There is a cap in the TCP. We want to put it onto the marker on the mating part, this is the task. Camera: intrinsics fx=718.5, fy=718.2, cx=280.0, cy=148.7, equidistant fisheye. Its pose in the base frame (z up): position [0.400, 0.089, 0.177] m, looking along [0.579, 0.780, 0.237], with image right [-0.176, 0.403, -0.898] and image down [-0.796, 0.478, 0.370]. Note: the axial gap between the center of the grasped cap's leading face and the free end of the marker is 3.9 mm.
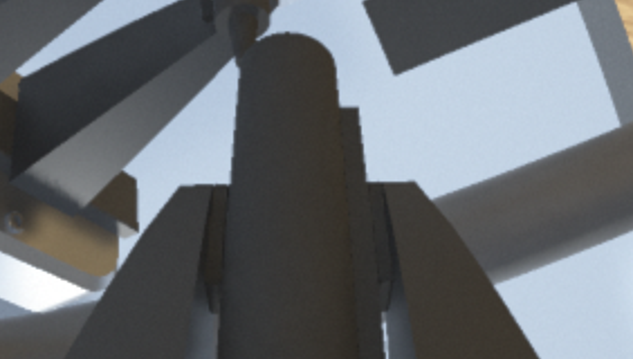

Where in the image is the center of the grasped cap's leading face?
x=287, y=71
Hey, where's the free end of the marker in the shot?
x=245, y=63
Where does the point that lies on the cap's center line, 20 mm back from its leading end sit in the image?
x=288, y=167
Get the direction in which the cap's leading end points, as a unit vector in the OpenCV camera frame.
[0.01, -0.67, 0.74]
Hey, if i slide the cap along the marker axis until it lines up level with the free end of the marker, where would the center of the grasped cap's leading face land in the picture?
x=285, y=51
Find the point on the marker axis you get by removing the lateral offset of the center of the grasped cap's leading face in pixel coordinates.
x=246, y=83
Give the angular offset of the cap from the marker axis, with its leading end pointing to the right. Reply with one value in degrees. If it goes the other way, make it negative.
4
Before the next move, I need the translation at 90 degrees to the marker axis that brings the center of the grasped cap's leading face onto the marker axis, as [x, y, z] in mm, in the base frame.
[0.7, -0.4, 6.4]
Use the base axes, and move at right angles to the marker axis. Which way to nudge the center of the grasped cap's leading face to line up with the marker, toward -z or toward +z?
+z
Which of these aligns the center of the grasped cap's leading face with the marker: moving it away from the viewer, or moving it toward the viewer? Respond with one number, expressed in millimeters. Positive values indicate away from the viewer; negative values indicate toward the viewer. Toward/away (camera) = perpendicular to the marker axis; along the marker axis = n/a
2.0
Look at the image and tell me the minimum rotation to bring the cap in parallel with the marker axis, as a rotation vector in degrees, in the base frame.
[-2, 2, -15]
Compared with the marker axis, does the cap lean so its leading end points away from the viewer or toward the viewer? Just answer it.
Away
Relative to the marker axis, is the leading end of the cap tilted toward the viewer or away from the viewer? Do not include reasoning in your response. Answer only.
Away
